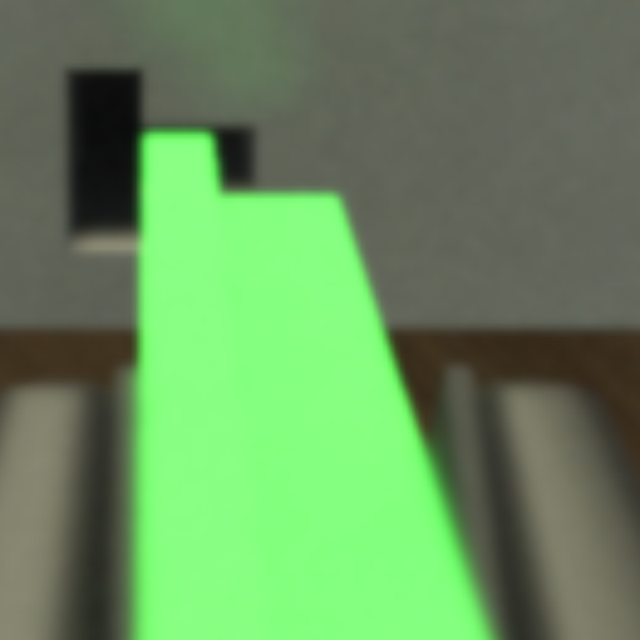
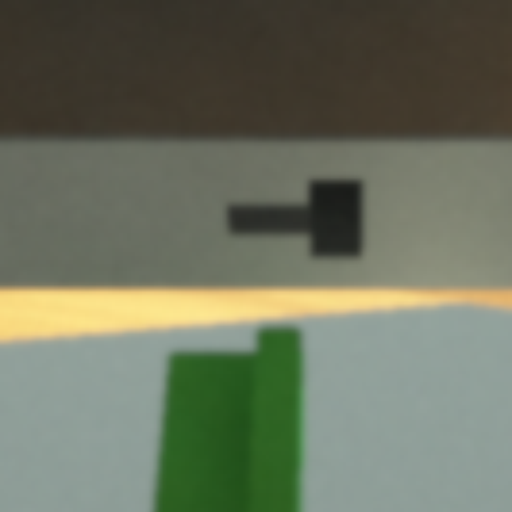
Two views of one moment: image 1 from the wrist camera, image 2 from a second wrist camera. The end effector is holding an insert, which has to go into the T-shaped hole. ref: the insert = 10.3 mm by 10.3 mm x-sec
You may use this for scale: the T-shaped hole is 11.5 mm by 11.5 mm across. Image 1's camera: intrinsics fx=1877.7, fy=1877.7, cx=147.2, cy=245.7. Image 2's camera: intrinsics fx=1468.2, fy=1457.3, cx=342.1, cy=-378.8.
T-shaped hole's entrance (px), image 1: x=161, y=161
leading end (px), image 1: x=239, y=224
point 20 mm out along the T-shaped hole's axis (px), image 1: x=163, y=266
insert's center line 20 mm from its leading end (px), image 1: x=260, y=359
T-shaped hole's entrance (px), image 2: x=295, y=218
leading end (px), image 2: x=237, y=358
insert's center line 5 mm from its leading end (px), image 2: x=233, y=424
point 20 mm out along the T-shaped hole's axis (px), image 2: x=288, y=466
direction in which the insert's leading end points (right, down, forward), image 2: [0.00, -0.58, 0.82]
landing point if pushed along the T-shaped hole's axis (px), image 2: x=245, y=217
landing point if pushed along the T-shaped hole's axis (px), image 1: x=230, y=165

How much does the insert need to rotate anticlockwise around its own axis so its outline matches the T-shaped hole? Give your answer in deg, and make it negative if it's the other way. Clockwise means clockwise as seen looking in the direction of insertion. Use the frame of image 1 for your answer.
0

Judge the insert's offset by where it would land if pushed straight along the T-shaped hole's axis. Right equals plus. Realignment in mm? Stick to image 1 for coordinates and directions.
-4.1 mm

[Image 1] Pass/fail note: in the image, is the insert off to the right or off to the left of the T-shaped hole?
Off to the right

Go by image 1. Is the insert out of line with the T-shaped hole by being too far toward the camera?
No

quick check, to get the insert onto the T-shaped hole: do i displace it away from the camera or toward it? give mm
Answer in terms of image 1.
toward the camera, 0.6 mm
